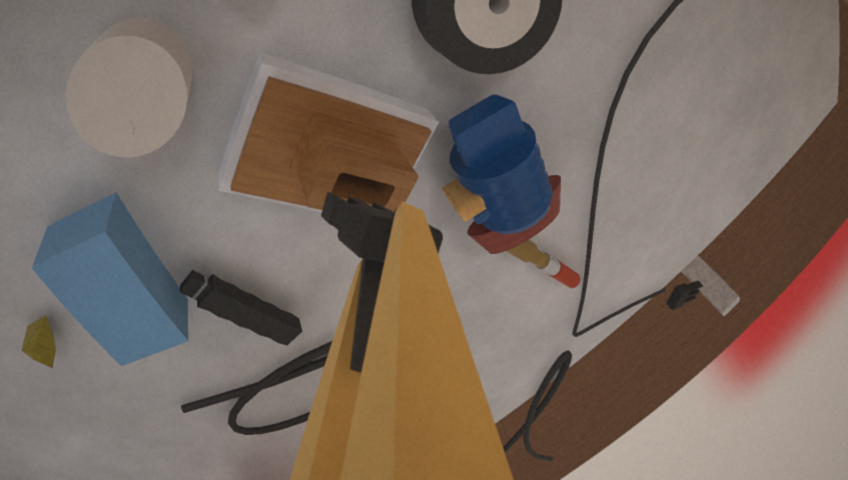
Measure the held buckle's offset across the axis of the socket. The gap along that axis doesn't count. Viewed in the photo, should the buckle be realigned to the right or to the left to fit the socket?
Right
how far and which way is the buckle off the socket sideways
6.4 mm left
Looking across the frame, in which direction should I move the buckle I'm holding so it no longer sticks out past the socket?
To the right.
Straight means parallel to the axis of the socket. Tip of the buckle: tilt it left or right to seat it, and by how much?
Right by 14°
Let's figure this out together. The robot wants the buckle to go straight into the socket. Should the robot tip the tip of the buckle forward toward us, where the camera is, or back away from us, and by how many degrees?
Forward toward us, 15 degrees.
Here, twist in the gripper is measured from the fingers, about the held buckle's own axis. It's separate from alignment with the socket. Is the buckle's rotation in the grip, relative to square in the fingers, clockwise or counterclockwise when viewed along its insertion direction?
Clockwise
